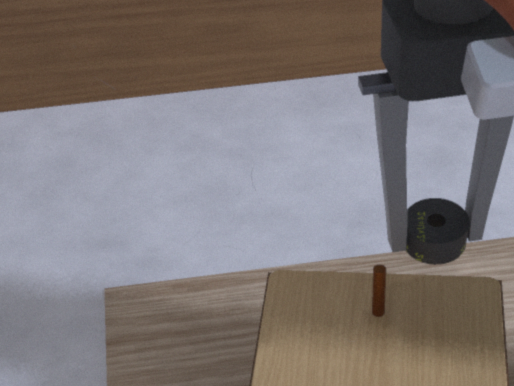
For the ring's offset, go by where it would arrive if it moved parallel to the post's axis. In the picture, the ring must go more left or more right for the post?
More left

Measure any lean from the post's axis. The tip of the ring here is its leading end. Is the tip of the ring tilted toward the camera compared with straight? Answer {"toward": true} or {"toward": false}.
{"toward": false}

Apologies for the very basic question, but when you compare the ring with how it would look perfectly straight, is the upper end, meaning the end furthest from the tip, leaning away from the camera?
No

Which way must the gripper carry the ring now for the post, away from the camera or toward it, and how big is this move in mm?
Toward the camera, 21.2 mm.

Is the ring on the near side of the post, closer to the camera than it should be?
No
